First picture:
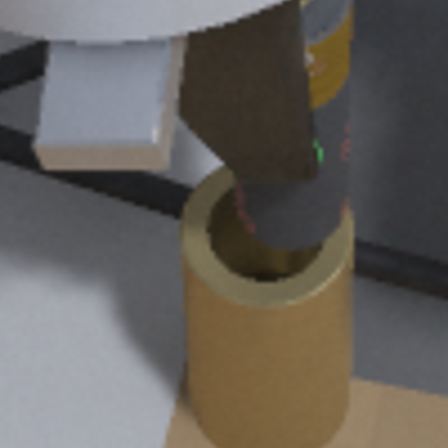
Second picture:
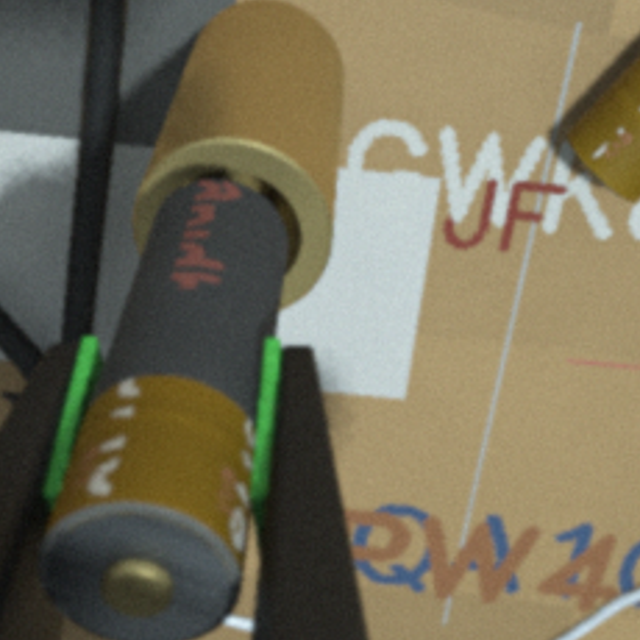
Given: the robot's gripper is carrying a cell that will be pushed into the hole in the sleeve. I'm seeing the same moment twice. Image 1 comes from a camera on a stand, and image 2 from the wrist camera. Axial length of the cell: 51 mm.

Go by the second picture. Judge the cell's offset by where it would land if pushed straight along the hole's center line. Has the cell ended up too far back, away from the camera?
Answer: No
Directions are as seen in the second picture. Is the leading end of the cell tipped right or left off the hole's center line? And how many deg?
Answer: 0°
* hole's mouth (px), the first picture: [266, 229]
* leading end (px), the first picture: [291, 201]
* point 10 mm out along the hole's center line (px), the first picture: [265, 191]
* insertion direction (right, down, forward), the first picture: [0.01, 0.37, 0.93]
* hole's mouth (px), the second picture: [232, 235]
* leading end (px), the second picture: [220, 240]
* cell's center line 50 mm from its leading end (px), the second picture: [139, 582]
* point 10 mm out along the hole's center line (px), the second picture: [222, 280]
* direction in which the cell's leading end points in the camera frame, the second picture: [0.01, -0.62, 0.78]
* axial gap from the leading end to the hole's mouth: 7.3 mm
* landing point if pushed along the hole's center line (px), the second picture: [227, 208]
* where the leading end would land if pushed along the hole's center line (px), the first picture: [291, 229]
